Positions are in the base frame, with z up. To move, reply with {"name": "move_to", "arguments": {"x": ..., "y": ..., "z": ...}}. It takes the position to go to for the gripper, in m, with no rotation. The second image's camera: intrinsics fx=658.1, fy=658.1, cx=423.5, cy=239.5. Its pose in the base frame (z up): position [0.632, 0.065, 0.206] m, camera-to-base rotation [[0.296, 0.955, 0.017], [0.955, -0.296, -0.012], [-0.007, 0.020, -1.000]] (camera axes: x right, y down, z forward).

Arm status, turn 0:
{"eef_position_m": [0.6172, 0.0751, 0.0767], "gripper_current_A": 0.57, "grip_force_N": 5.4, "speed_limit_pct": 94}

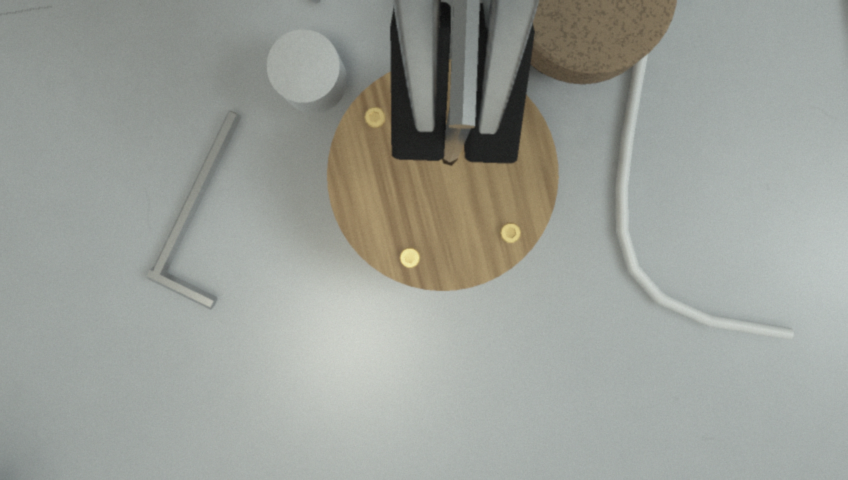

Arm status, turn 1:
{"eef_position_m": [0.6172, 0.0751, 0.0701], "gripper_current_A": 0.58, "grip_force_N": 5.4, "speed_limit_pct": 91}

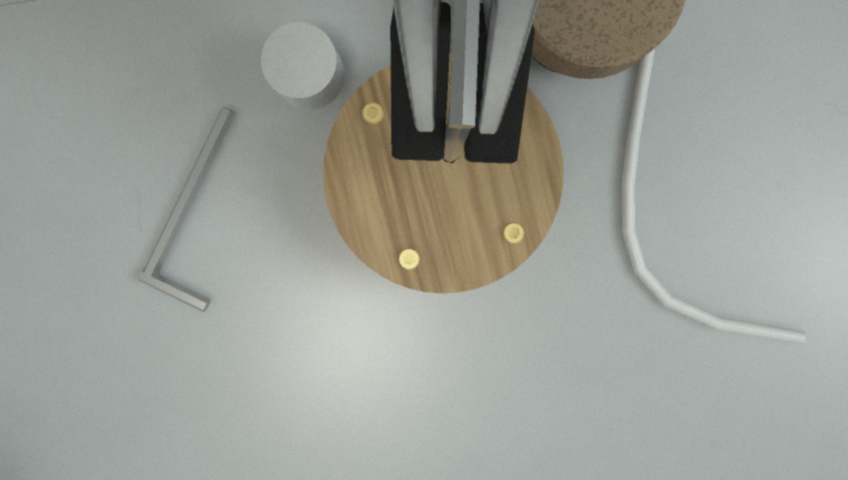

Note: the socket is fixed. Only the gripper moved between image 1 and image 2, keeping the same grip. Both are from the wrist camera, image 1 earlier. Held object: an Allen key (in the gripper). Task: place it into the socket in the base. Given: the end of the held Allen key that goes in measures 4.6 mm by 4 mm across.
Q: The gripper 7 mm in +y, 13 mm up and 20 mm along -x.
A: {"name": "move_to", "arguments": {"x": 0.5972, "y": 0.0821, "z": 0.0831}}
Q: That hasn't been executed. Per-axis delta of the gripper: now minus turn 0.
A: [0.0000, 0.0000, -0.0066]
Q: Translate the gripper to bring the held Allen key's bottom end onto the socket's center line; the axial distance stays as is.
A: {"name": "move_to", "arguments": {"x": 0.6160, "y": 0.0761, "z": 0.0701}}
